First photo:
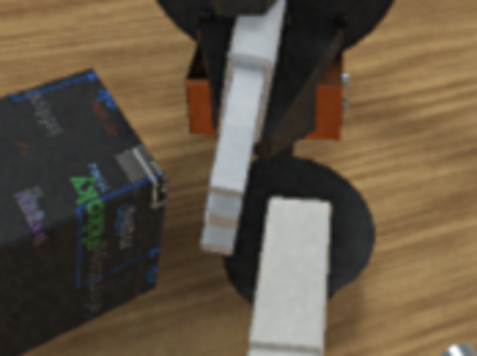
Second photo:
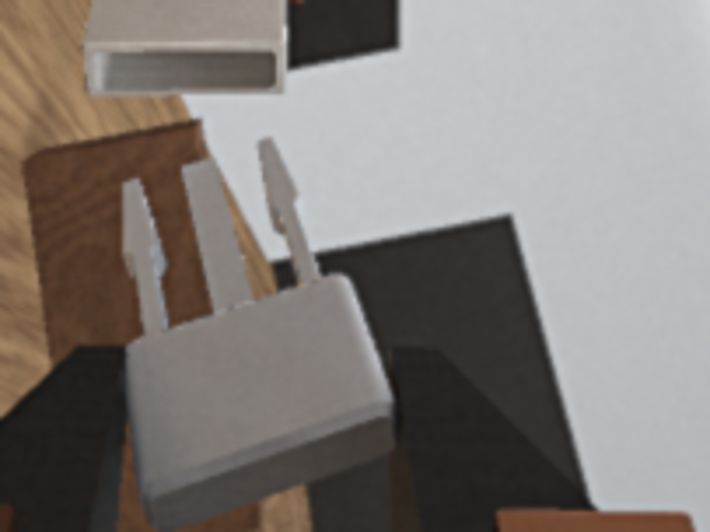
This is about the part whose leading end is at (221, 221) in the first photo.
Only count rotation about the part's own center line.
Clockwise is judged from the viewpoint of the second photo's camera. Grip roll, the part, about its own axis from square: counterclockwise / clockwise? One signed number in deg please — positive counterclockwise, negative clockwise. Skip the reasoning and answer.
11
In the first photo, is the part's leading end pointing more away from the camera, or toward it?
Toward
